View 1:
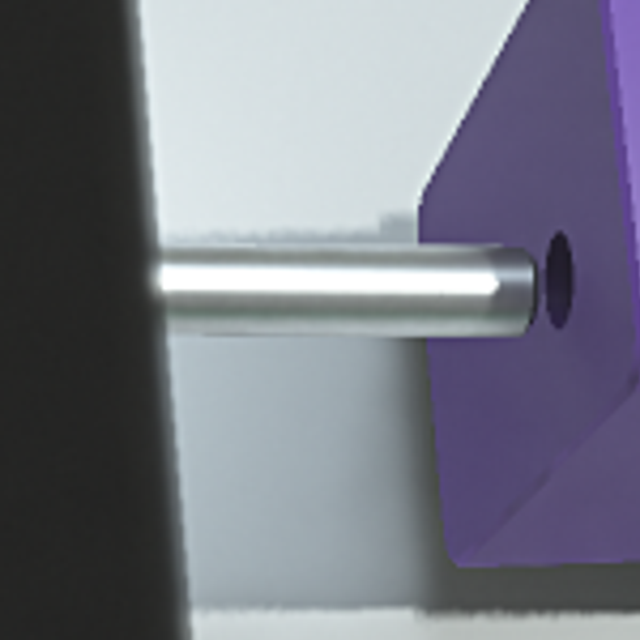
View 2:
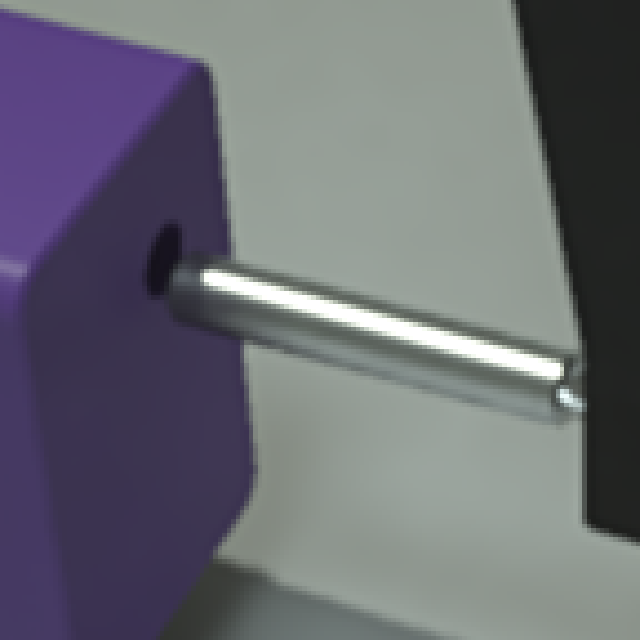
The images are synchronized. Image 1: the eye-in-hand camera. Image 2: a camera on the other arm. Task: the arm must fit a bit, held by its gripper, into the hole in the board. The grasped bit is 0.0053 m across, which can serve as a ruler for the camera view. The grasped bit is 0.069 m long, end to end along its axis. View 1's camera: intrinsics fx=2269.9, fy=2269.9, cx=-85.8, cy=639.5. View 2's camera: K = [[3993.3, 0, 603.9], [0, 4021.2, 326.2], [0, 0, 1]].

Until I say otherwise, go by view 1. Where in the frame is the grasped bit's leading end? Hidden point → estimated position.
[528, 292]
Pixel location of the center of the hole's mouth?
[558, 280]
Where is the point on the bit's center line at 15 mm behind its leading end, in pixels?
[276, 290]
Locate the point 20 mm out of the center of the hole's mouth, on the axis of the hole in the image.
[215, 292]
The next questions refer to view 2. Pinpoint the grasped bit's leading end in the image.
[181, 285]
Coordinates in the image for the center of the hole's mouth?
[164, 260]
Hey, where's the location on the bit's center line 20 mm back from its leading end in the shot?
[431, 353]
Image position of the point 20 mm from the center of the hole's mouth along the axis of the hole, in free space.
[418, 331]
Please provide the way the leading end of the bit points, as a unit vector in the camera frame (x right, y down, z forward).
[-0.91, -0.24, 0.35]
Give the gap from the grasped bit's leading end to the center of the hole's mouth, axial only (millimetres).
1
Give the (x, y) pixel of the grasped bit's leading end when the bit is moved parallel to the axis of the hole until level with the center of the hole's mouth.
[166, 281]
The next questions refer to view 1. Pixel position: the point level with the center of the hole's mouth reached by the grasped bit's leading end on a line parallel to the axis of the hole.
[549, 291]
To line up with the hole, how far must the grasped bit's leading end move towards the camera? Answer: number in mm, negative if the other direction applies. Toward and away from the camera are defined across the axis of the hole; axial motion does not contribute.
2
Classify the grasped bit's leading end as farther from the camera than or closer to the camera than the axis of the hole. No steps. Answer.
farther
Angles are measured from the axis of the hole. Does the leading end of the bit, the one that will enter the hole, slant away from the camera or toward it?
away
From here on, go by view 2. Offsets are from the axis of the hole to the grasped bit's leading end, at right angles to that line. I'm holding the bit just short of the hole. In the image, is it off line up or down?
down
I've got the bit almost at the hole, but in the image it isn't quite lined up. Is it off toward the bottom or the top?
bottom
